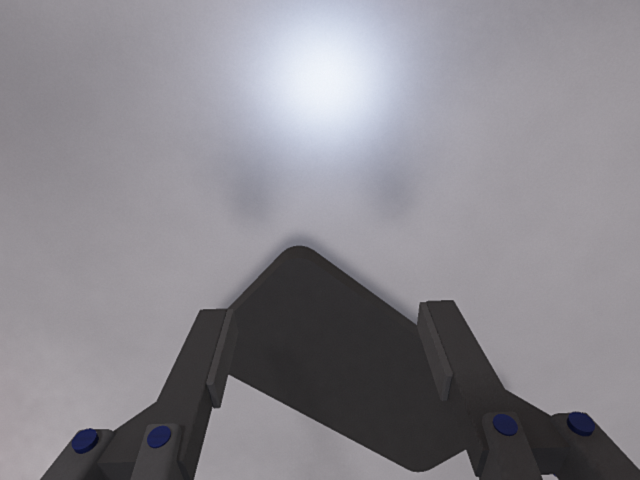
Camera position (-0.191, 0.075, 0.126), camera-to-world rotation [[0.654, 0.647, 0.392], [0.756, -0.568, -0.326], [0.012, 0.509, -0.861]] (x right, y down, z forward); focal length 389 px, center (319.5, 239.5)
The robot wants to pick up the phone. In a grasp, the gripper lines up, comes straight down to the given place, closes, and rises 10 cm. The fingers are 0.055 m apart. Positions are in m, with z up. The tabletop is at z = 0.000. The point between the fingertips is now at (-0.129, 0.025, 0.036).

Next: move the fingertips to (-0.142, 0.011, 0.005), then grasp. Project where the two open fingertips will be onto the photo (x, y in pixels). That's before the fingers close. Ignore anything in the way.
(200, 260) and (347, 254)

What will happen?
It slips out as the fingers close.

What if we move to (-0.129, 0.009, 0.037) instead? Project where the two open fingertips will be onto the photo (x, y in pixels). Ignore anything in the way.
(201, 347) and (375, 341)

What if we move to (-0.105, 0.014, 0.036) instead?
(265, 377) and (429, 371)

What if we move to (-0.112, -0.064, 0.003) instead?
(144, 386) and (261, 382)

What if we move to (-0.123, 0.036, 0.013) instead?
(280, 269) and (436, 263)

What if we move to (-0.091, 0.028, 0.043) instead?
(326, 394) and (495, 388)
